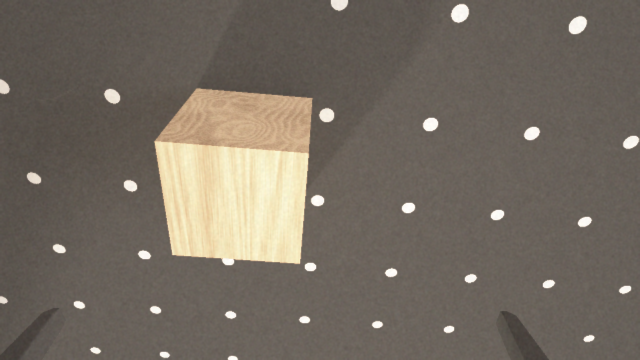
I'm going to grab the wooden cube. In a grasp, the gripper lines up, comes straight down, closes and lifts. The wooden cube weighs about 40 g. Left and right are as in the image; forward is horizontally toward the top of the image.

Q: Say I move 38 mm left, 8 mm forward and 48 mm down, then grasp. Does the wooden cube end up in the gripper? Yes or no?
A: Yes

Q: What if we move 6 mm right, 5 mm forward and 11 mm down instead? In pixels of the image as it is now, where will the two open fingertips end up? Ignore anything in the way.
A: [103, 266] and [512, 268]

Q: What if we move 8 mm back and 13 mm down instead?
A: [100, 292] and [474, 295]

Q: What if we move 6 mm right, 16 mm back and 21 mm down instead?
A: [138, 291] and [478, 293]

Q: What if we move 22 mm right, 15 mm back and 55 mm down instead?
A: [217, 220] and [490, 221]

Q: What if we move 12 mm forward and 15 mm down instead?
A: [80, 234] and [486, 236]
